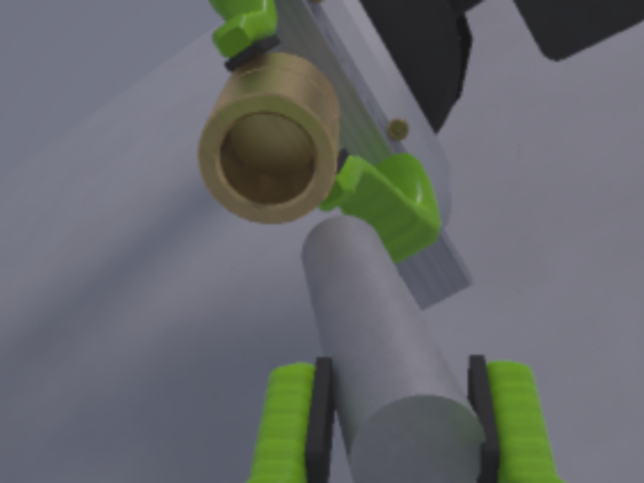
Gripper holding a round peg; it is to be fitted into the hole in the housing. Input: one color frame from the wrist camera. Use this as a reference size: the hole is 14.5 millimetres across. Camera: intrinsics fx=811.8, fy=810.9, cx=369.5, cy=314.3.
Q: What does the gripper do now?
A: Tilt the round peg's rear end 6° to the left and 10° further from the camera, pivoting on its tip. Shift the round peg 13.3 mm to the left and 13.0 mm nearer to the camera. Then guide it straight in.
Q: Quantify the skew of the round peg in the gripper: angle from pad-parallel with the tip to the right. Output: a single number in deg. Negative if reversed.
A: -10
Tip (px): (342, 254)
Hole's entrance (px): (267, 162)
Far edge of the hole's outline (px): (262, 205)
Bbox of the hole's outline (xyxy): [218, 115, 315, 206]
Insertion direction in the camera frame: [-0.01, -0.53, 0.85]
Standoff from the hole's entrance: 1.5 mm
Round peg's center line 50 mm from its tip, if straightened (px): (334, 472)
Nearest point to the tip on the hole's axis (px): (266, 165)
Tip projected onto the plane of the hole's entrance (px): (342, 250)
